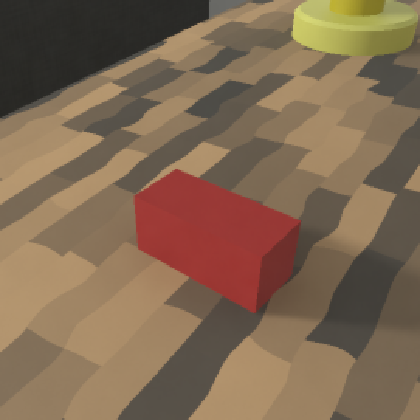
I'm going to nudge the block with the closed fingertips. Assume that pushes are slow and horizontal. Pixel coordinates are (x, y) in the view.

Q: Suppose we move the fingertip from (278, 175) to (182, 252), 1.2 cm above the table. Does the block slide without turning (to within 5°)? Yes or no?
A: No
